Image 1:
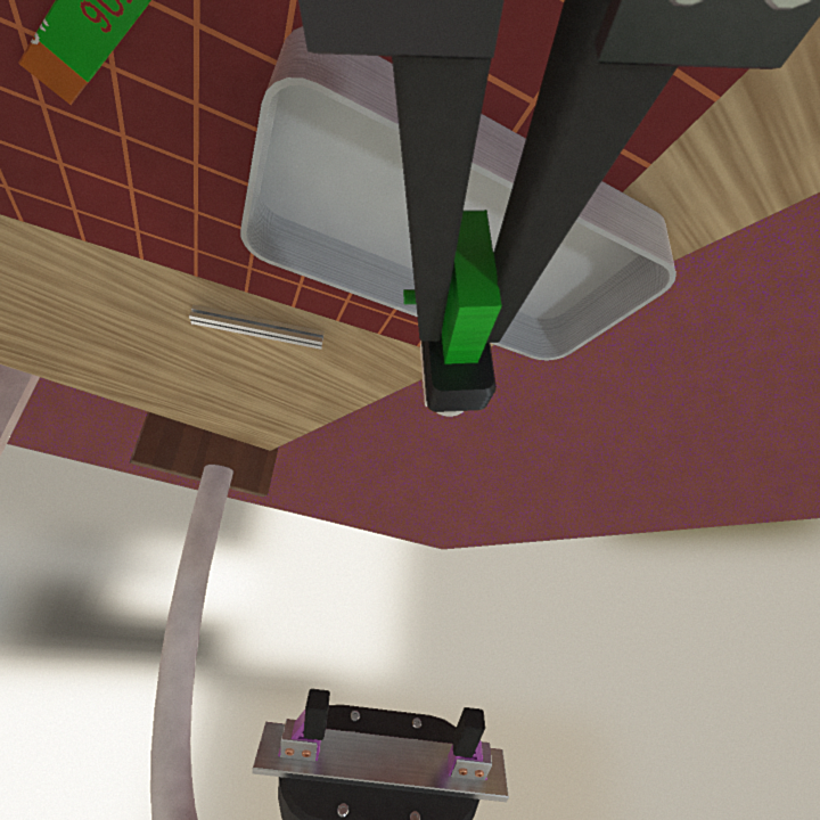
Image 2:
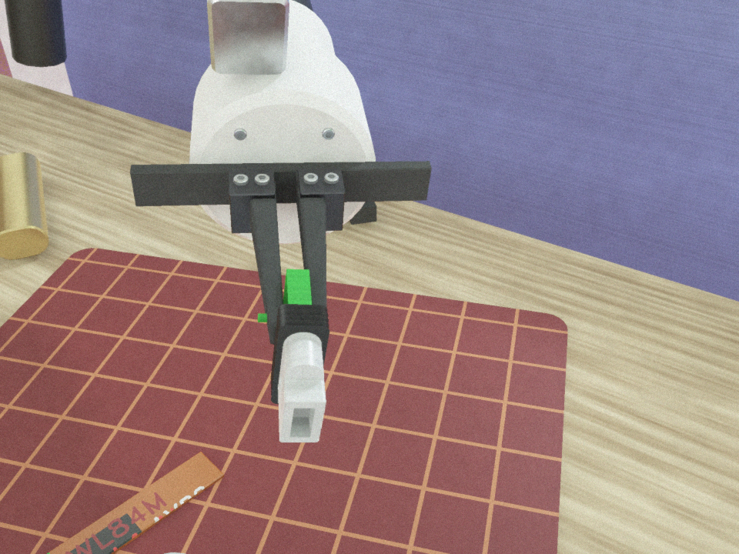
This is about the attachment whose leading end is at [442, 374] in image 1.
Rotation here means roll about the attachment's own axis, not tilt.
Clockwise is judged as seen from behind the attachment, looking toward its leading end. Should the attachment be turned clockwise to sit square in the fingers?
Yes
